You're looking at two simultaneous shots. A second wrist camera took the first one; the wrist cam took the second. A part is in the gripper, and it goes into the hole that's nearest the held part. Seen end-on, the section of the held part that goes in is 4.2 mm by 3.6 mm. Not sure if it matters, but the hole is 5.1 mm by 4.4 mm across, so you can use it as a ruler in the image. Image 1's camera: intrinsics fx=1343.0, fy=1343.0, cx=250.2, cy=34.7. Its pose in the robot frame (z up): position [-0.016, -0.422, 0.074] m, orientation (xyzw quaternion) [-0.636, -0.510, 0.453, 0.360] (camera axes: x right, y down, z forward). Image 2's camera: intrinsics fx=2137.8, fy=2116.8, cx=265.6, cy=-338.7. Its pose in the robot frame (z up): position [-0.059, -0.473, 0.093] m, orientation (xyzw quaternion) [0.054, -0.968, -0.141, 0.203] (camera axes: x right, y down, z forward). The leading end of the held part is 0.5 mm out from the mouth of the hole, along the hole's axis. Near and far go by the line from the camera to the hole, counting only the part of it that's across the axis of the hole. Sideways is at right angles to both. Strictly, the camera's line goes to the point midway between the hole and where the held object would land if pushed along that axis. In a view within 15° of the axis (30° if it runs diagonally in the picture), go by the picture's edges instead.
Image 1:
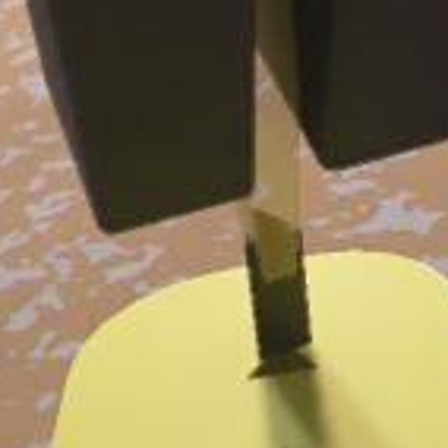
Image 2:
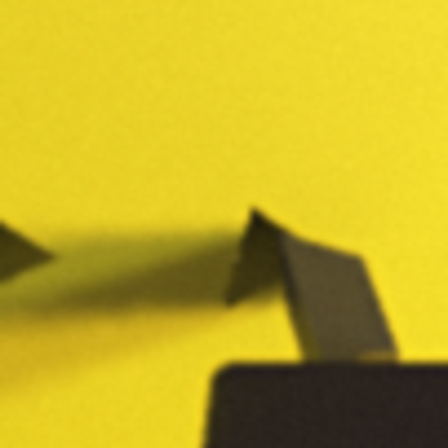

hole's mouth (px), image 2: (267, 258)
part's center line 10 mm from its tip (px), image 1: (267, 231)

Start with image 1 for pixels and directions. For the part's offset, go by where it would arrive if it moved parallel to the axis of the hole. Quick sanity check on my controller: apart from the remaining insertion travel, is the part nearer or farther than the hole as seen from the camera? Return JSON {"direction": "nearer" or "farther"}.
{"direction": "farther"}

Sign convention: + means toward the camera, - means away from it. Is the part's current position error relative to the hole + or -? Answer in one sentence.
The error is -.
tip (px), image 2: (308, 263)
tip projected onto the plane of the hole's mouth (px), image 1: (280, 347)

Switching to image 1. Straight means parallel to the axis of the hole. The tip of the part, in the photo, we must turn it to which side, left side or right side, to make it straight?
right

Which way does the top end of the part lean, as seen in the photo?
Right
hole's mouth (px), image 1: (281, 361)

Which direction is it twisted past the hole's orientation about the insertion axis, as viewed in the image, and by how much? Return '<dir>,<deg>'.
counterclockwise,19

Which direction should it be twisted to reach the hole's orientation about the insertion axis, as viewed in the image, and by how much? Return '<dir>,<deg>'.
clockwise,19
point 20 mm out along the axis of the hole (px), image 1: (221, 107)

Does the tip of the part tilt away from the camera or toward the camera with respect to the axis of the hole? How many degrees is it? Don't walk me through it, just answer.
10° away

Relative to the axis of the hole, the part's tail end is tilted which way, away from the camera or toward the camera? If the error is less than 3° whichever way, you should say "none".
toward
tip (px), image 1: (279, 342)
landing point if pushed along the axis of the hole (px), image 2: (304, 258)
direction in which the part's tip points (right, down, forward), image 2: [-0.20, -0.38, 0.91]
